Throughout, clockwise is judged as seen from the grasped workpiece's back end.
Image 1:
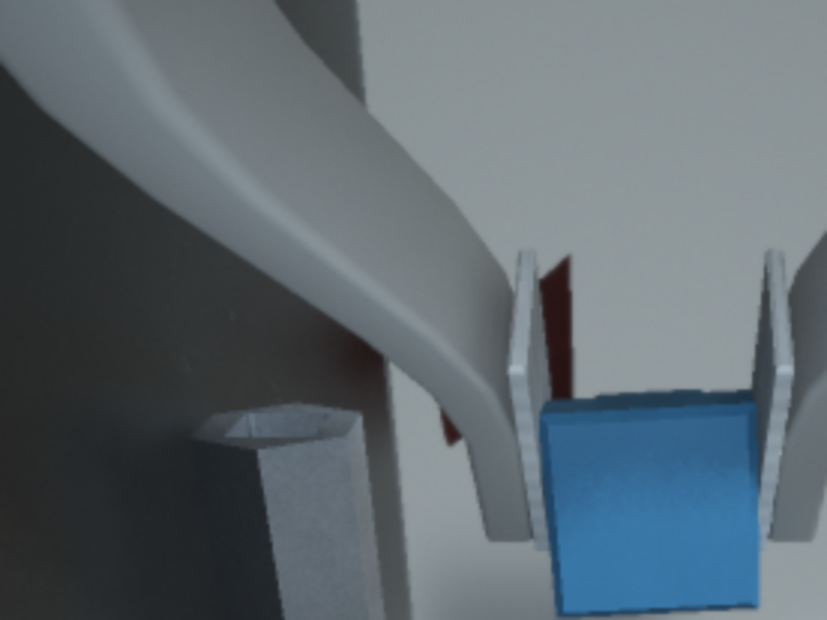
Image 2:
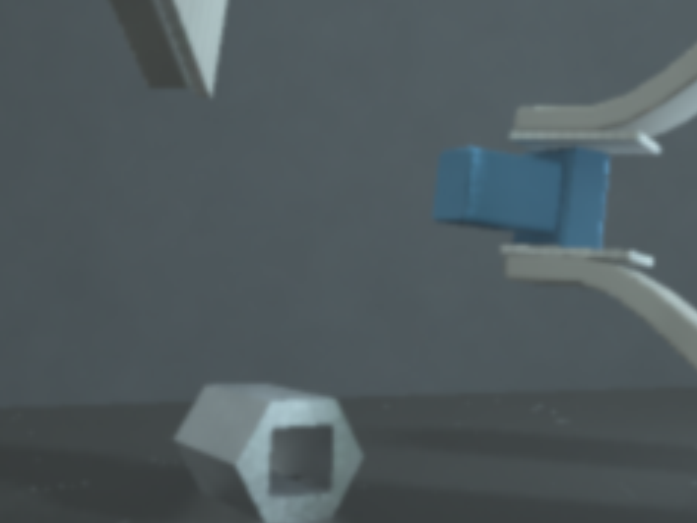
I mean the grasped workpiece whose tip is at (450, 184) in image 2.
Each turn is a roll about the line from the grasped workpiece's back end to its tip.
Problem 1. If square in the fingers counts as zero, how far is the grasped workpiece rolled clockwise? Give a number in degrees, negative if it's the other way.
-3.1
